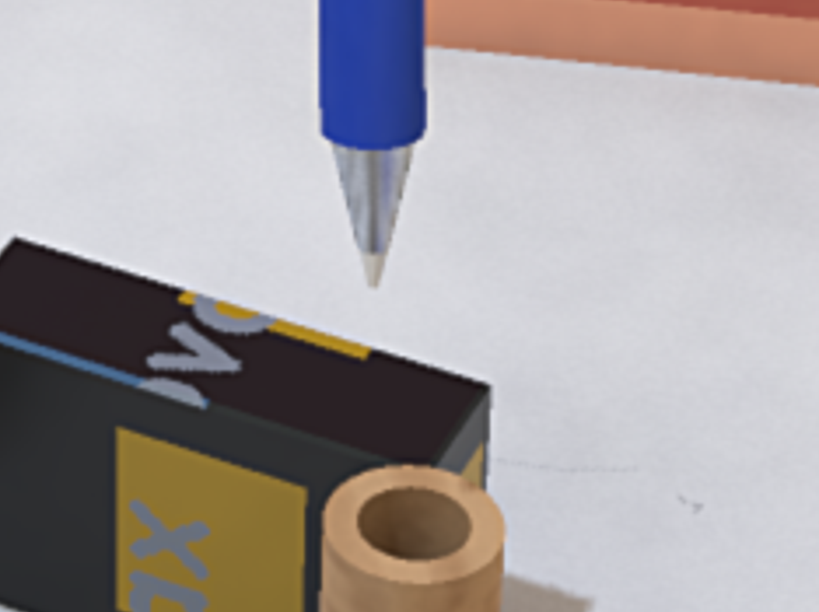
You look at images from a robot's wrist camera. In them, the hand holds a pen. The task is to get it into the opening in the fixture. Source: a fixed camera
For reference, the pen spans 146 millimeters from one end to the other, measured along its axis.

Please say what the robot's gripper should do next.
Tilt the pen's tail end 2° right and 12° toward the camera, pivoting on its leading end. Shift the pen 4.6 mm right. Then guide it straight in.
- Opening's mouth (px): [414, 523]
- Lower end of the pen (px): [373, 286]
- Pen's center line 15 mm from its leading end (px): [372, 137]
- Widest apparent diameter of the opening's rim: 115 px
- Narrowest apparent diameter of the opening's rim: 74 px
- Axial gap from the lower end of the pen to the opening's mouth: 27.8 mm
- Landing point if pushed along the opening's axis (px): [364, 518]
